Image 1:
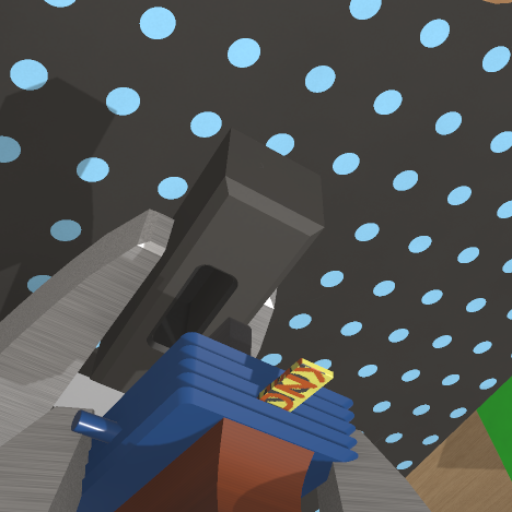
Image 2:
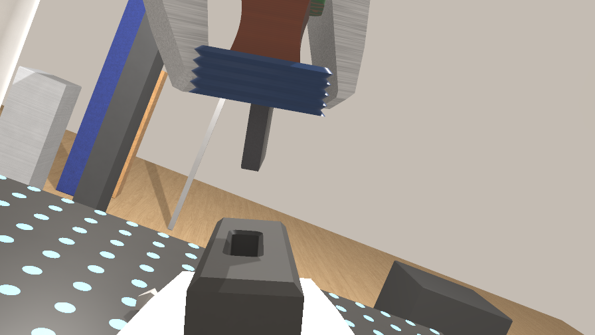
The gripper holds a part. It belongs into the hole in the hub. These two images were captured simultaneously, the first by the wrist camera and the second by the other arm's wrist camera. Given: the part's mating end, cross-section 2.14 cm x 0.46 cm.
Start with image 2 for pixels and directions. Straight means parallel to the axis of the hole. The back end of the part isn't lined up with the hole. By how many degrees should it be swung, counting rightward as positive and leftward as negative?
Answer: -5°

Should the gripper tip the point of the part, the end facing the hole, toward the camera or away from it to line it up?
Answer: Toward the camera

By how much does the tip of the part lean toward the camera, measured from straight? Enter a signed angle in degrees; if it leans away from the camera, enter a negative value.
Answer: -6°

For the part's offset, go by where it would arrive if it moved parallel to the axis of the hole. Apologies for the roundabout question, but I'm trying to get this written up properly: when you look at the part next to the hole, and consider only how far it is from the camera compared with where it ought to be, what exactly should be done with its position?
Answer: Move it closer to the camera

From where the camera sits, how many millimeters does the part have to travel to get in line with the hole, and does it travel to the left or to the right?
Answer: 0.8 mm, to the left

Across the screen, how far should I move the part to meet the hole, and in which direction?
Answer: 0.8 mm to the left

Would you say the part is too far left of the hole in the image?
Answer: No
